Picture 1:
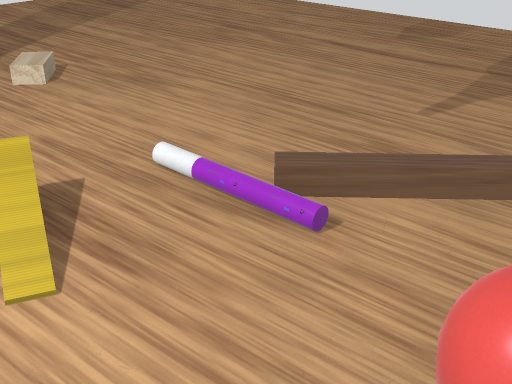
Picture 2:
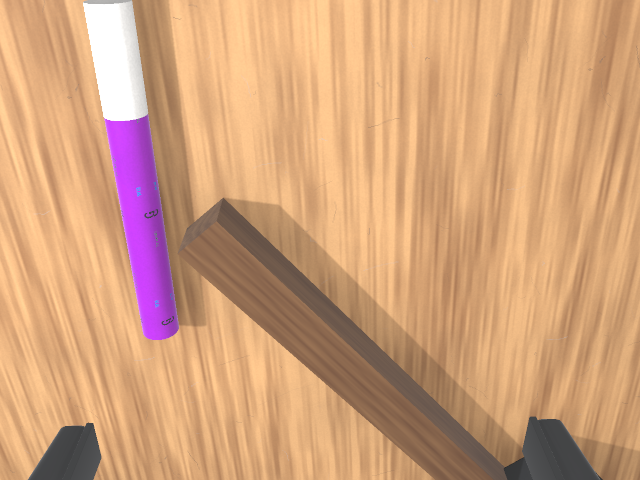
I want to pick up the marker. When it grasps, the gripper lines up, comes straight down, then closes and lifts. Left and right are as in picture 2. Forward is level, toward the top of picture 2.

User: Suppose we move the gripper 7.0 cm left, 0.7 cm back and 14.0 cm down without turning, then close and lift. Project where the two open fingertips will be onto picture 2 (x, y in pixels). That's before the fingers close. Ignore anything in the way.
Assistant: [30, 186] and [240, 184]

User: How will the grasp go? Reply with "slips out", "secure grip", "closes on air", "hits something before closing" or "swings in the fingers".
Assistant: secure grip

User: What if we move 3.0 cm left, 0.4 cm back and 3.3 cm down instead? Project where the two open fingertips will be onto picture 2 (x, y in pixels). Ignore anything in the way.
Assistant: [18, 350] and [359, 345]
